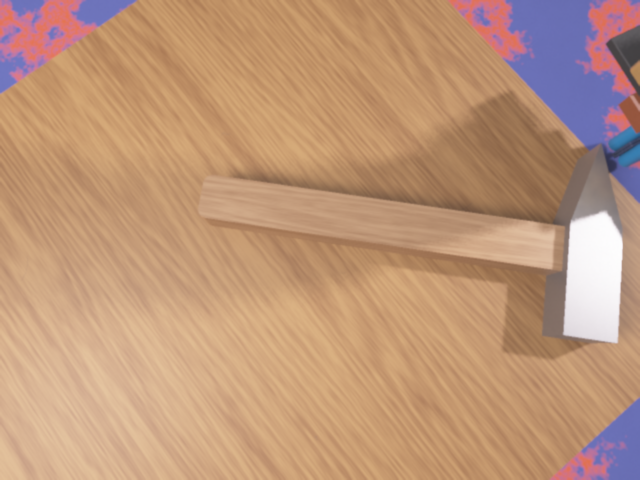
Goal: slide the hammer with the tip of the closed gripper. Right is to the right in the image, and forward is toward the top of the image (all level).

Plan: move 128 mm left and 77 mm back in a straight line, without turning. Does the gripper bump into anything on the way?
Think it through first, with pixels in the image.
Path of the gripper's tip: [625, 150] to [406, 282]
Height above the table: 11 mm to 11 mm
After 15 mm, a finger hits the hammer at [601, 148].
Answer: Yes
